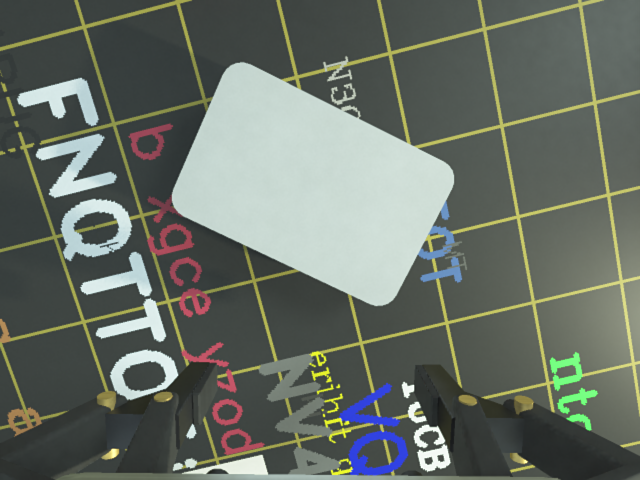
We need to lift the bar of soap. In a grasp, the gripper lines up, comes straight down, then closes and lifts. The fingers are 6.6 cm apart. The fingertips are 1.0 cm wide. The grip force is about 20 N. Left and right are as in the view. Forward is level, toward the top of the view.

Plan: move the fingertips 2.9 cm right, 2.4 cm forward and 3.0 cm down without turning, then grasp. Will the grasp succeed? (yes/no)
no
